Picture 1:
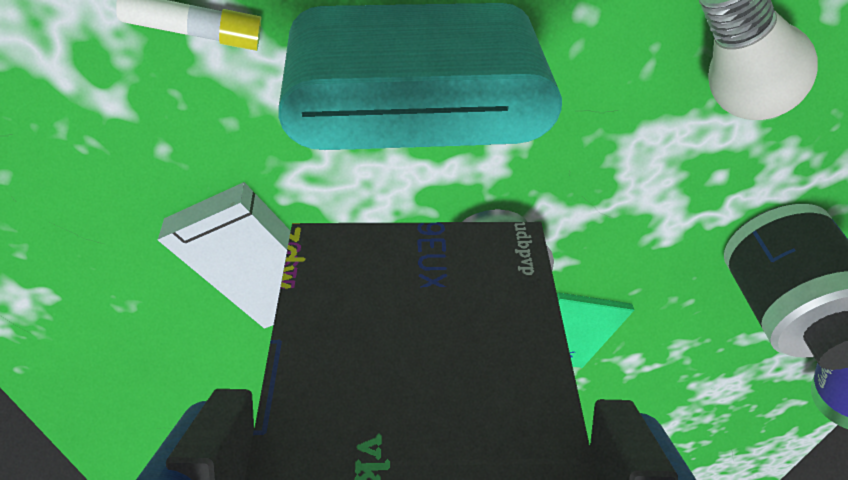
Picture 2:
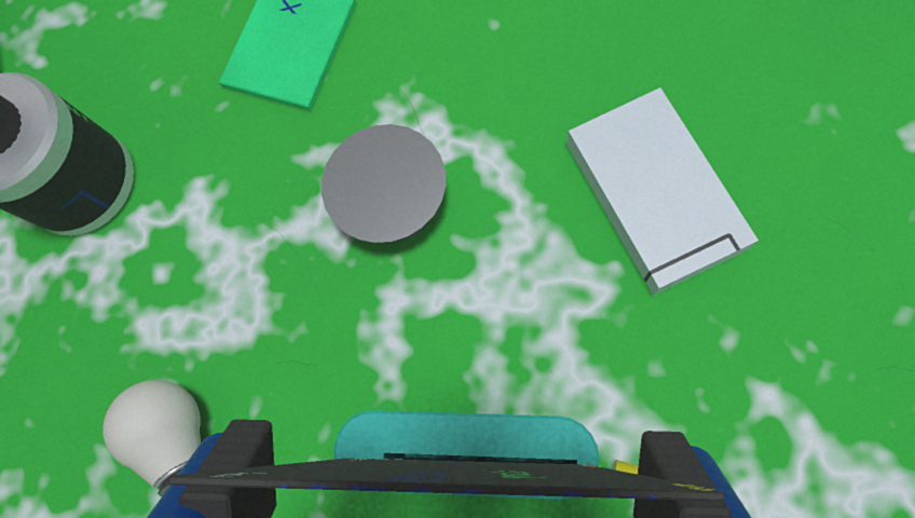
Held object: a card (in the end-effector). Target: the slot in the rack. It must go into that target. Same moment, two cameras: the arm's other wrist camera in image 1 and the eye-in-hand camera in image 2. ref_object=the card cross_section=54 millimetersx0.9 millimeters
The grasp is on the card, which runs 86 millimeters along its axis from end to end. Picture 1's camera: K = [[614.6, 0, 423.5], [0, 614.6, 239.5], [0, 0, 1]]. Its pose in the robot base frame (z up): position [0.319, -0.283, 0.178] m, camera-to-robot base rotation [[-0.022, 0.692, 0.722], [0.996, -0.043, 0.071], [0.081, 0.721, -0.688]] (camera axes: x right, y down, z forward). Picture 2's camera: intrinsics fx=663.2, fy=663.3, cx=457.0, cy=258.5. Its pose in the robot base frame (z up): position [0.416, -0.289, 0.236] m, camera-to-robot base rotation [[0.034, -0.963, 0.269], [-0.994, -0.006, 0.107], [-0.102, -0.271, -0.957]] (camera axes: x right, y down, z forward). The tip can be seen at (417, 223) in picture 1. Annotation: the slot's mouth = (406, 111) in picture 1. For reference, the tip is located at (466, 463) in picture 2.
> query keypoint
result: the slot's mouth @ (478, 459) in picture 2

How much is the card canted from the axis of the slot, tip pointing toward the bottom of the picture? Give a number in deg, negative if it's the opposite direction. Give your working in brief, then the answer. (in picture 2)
Tip at (466, 463)
50 mm back along its center line: (456, 472)
If it were straight, that would be at (436, 471)
The difference has a component of 1.1 px toward the bottom of the picture
At about 7.04 px/mm, that's 1.1 / 7.04 = 0.2 mm
Its rear end leans asin(0.2 / 50) = 0° that way
=> 0

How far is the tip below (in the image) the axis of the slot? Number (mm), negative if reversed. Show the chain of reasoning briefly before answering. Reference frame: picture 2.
Tip at (466, 463), slot at (478, 459)
Gap along the axis ≈ 42.3 mm
Pushed straight in, it lands at (479, 459)
Its miss has a component of 0.5 px toward the bottom of the picture
Scale that way ≈ 3.7 px/mm
Offset = 0.5 / 3.7 = 0.1 mm
=> 0.1

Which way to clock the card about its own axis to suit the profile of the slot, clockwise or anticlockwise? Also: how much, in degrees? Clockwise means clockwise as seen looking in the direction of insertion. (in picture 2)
1 degree clockwise

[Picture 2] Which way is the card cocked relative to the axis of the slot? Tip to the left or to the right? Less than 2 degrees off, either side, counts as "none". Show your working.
Tip at (466, 463)
50 mm back along its center line: (456, 472)
If it were straight, that would be at (436, 471)
The difference has a component of 20.4 px to the right
At about 6.66 px/mm, that's 20.4 / 6.66 = 3.1 mm
Its rear end leans asin(3.1 / 50) = 4° that way, so its tip points to the left
=> left

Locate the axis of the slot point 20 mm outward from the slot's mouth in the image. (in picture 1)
(411, 159)

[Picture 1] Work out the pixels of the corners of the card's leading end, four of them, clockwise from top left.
(298, 222), (534, 221), (534, 224), (299, 225)

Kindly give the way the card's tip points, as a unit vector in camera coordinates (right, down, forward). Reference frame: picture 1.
[-0.02, -0.72, 0.69]

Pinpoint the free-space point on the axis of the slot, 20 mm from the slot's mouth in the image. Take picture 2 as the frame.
(473, 460)

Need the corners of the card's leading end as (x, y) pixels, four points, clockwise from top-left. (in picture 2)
(351, 458), (582, 464), (582, 468), (351, 462)

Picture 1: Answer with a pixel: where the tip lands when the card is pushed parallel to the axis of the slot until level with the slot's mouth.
(405, 111)

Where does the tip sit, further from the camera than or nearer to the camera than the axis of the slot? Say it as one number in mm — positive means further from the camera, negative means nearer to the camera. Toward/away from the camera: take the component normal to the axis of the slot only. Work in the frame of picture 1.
-0.1

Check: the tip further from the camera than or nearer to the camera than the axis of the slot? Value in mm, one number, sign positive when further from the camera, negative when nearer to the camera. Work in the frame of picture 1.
-0.1

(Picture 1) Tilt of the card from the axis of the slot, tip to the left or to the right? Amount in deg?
3 degrees right
